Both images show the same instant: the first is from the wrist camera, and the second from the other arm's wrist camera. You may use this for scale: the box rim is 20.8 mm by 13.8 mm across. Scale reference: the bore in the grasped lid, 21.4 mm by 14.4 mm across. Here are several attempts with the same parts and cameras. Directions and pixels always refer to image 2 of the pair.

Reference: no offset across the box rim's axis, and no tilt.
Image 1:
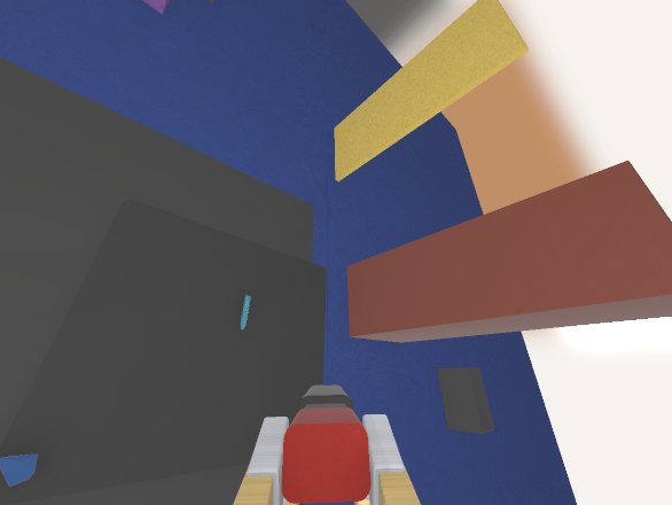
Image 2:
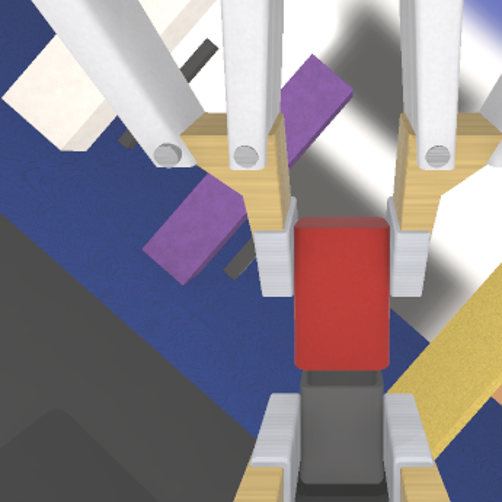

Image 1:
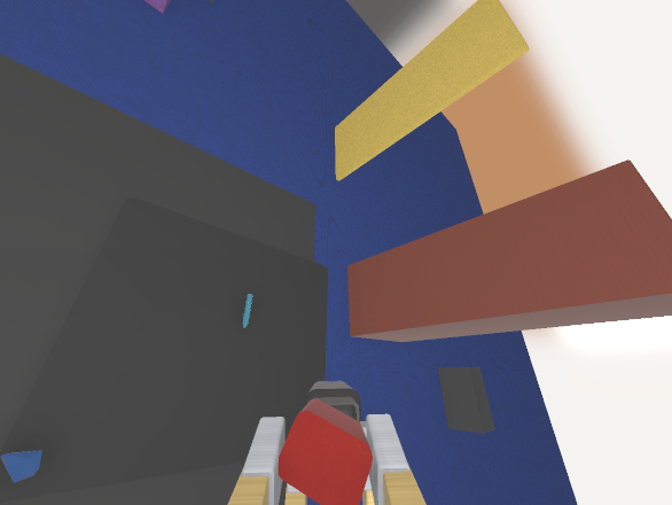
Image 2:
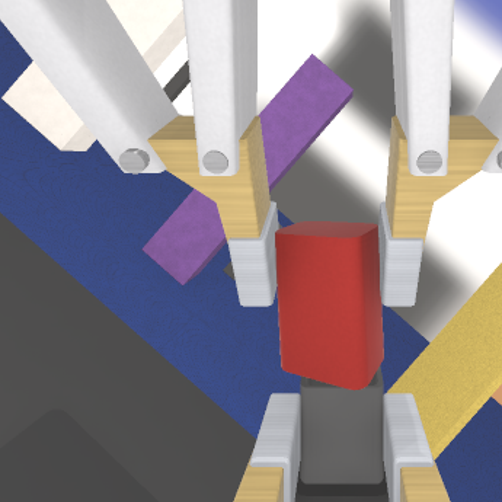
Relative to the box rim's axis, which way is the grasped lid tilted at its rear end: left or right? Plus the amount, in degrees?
3° left
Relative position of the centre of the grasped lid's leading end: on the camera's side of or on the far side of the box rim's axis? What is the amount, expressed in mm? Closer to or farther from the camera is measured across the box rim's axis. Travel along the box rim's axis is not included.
3 mm to the camera's side
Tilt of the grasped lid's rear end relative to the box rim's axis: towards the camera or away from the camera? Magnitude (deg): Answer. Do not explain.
0°
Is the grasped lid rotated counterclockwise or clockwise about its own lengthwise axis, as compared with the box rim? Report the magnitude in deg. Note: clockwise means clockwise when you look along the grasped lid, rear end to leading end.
26° clockwise
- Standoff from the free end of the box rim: 4 mm

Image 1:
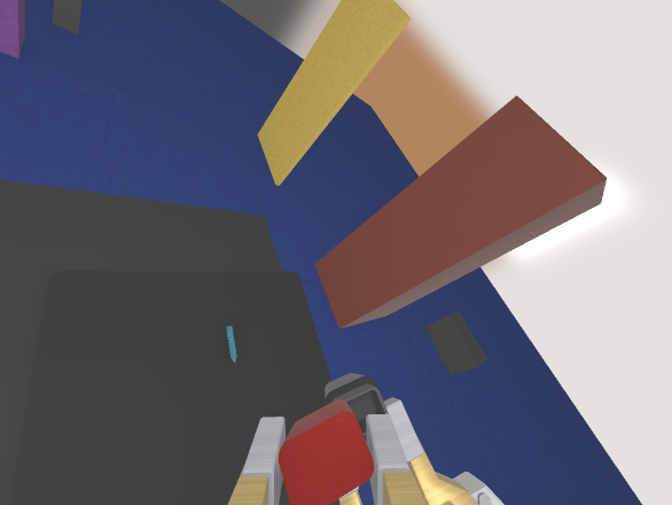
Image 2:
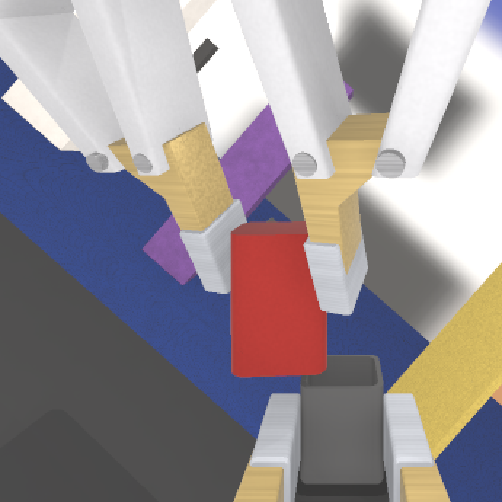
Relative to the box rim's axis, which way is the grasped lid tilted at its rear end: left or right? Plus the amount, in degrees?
0°
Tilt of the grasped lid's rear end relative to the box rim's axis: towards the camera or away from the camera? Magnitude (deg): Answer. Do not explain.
0°
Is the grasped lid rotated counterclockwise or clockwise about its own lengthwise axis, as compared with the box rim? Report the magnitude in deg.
3° counterclockwise
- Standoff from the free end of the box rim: 4 mm

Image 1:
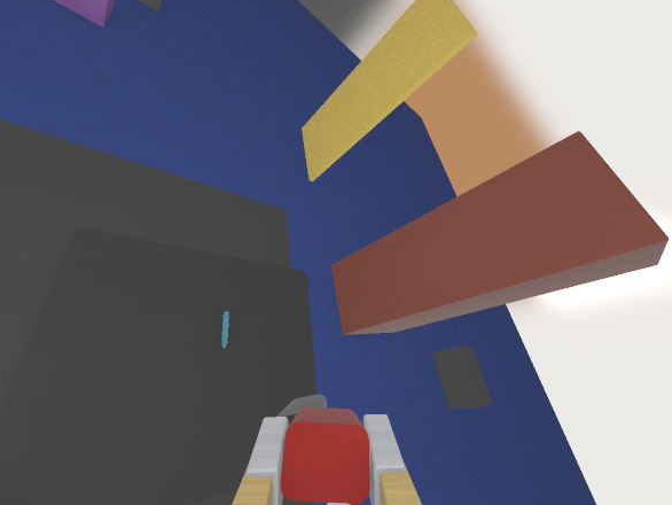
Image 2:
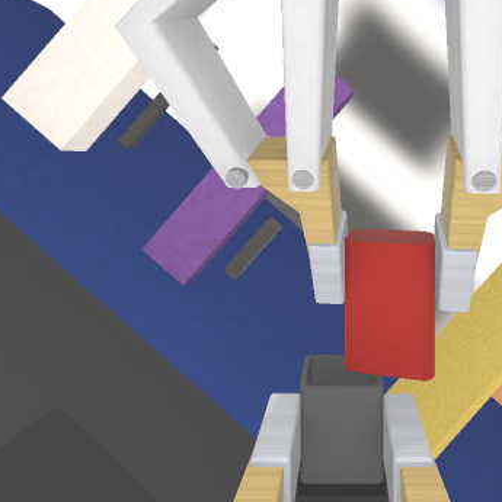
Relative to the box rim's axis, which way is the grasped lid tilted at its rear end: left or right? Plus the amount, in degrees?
0°
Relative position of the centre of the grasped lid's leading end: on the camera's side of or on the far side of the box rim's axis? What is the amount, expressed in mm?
6 mm to the far side
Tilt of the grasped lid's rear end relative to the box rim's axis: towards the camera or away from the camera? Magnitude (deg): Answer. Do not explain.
0°
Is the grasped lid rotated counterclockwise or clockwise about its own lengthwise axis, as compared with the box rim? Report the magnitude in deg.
12° clockwise
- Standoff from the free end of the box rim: 0 mm
